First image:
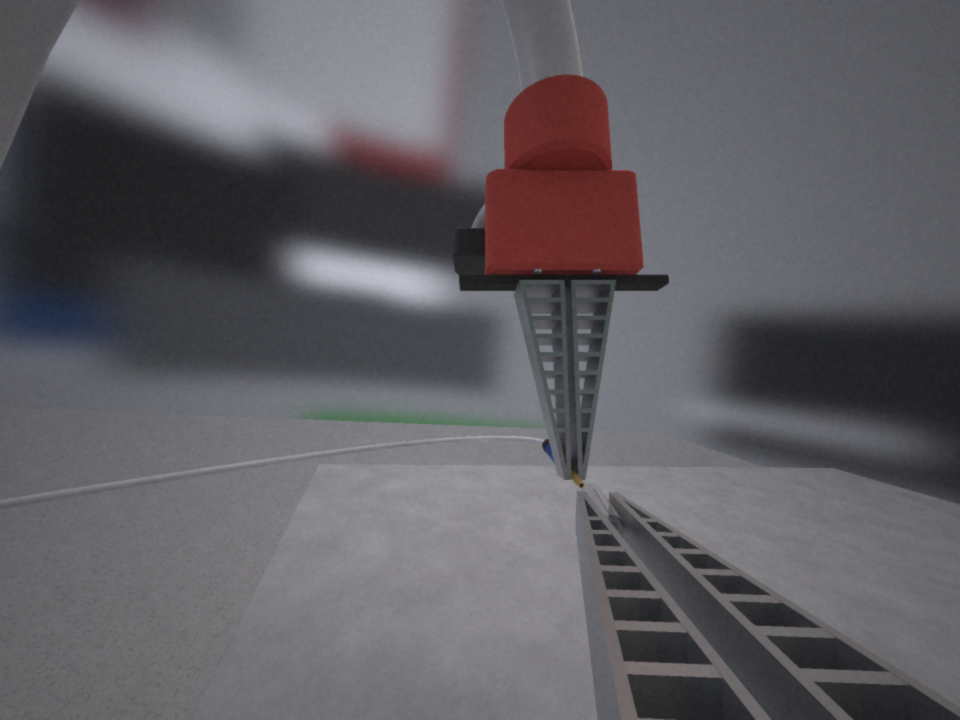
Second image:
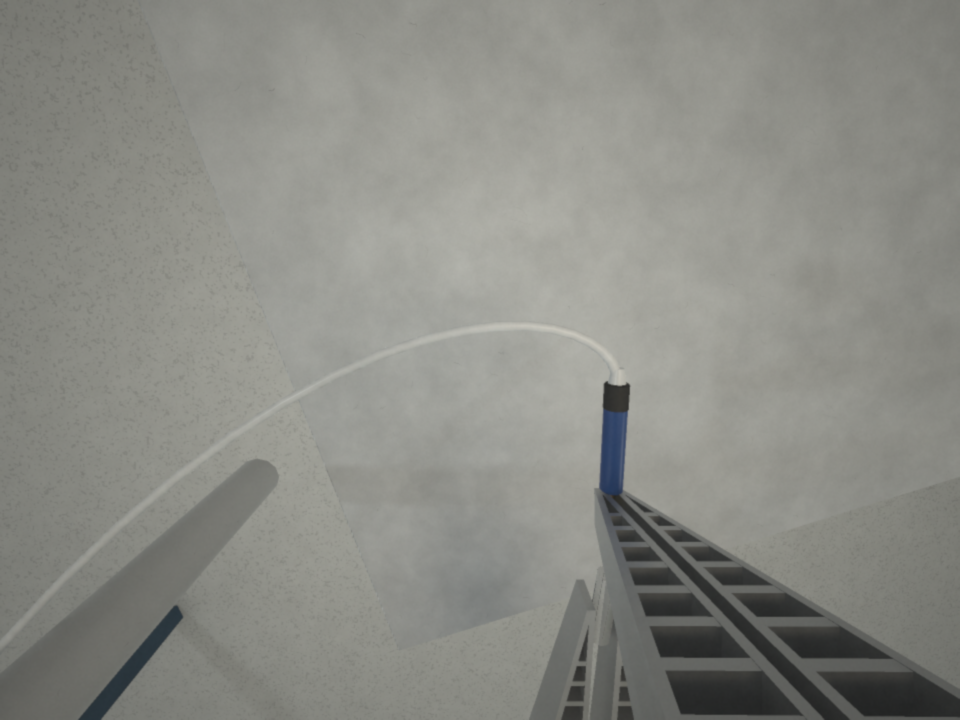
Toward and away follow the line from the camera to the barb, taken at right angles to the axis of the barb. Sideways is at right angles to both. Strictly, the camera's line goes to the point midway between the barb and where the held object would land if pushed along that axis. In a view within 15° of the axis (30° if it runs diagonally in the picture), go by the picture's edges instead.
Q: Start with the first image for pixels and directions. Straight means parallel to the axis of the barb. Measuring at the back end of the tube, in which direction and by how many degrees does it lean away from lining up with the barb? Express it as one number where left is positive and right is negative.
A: +6°
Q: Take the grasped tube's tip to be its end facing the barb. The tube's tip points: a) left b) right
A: b
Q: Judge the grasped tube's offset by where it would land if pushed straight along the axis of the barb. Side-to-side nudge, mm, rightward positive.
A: -1.1 mm
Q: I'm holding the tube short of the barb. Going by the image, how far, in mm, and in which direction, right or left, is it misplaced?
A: 1.1 mm, right
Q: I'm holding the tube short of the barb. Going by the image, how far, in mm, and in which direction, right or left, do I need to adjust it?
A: 1.1 mm, left
